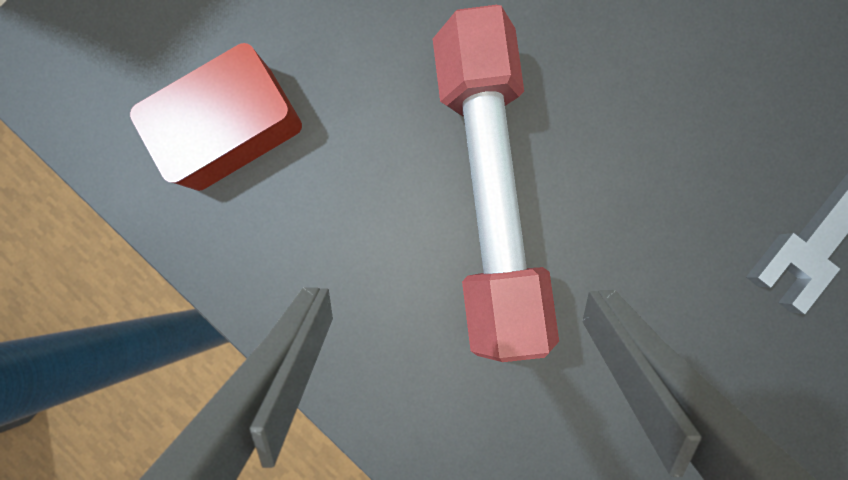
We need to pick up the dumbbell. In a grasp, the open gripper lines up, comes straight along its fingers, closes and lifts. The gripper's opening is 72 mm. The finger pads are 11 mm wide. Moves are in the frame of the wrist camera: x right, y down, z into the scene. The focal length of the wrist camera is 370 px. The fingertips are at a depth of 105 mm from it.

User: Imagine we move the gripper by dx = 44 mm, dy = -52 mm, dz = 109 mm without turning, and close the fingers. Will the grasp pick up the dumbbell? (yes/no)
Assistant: yes

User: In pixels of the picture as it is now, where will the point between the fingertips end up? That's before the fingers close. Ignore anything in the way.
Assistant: (515, 181)

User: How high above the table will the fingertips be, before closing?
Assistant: 20 mm

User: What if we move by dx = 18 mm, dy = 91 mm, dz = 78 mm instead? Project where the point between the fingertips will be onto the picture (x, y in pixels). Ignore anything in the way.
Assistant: (478, 459)

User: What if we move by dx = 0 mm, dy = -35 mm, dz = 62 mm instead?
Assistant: (444, 203)

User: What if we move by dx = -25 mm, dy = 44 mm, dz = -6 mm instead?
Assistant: (365, 470)

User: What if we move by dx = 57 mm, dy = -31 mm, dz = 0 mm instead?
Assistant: (657, 195)

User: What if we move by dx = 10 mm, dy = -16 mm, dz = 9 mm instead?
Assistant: (485, 246)

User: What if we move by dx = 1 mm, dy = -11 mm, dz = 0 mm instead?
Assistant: (459, 266)

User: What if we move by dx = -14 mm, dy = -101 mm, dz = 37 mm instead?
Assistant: (411, 23)
